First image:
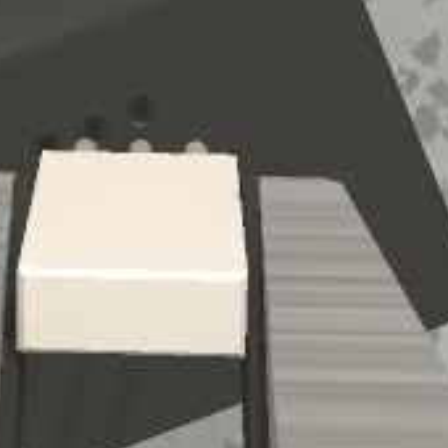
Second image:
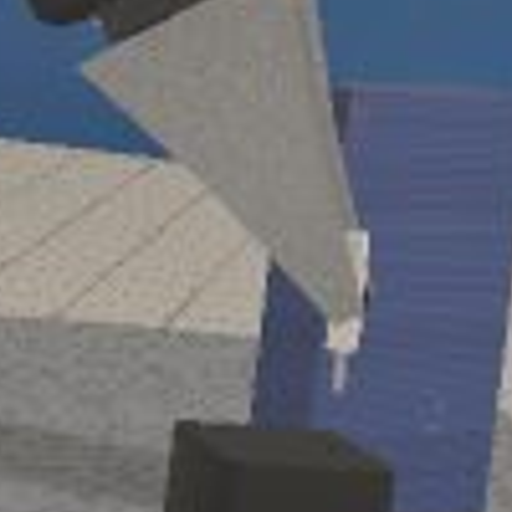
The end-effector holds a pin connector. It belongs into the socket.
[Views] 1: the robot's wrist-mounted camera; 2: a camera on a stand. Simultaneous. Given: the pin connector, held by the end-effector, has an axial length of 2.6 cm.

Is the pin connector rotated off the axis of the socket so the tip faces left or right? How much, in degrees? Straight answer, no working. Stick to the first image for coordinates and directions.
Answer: right, 1 degree
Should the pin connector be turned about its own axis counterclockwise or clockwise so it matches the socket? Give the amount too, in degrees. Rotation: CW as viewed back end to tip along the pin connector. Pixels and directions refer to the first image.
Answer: counterclockwise, 24 degrees
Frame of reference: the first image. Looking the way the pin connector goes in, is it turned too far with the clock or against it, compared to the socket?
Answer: With it
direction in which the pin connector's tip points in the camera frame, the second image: [-0.09, 0.99, 0.08]
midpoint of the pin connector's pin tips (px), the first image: (140,150)
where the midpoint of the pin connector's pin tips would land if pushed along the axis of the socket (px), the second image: (330,448)
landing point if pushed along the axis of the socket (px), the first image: (140,107)
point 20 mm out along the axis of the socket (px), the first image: (87,226)
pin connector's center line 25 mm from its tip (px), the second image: (352,240)
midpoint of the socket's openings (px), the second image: (322,444)
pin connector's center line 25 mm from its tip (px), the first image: (132,305)
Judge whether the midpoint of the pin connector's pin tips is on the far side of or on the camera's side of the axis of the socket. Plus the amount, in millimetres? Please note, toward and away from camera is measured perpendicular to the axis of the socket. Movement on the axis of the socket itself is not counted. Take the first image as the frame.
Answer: camera's side, 2 mm
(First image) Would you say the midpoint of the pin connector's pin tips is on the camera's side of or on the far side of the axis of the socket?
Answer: camera's side
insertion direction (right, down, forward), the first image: [0.02, -0.20, 0.98]
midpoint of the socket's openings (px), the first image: (94,130)
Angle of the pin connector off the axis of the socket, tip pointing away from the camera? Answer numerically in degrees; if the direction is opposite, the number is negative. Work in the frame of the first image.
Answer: -1
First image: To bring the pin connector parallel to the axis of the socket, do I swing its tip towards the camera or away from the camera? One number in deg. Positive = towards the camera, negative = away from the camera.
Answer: -1
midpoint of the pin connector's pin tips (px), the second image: (338,389)
